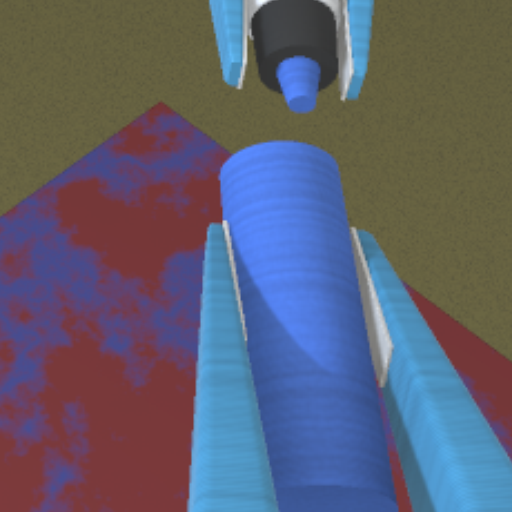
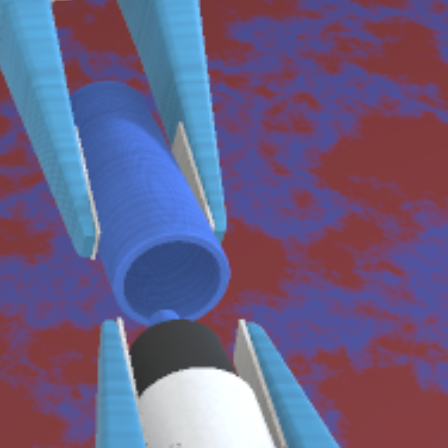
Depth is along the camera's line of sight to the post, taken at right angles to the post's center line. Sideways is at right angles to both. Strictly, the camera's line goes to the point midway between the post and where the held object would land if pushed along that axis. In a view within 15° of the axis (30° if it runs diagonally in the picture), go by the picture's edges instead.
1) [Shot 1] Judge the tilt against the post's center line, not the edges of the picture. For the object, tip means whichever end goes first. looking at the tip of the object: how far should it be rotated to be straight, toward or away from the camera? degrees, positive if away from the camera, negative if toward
+2°

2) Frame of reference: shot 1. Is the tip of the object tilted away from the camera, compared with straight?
No

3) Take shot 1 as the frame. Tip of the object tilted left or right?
Left

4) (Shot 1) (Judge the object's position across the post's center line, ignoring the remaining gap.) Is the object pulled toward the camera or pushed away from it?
pushed

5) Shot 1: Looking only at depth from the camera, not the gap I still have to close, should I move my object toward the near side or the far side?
Toward the near side.

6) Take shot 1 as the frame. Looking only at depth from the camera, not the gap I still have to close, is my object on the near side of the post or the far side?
It's on the far side.

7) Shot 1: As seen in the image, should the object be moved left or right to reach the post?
Right
